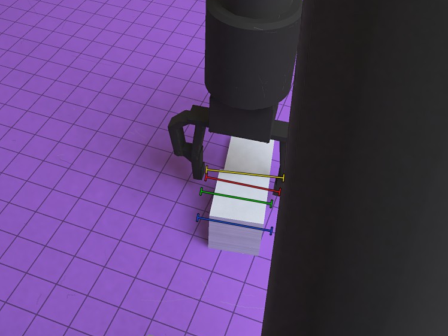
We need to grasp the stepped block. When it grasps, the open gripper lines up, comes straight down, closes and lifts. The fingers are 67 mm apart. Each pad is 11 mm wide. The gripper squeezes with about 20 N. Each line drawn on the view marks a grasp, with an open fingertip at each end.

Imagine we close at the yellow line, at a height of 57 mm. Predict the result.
The fingers miss it, and close on air.
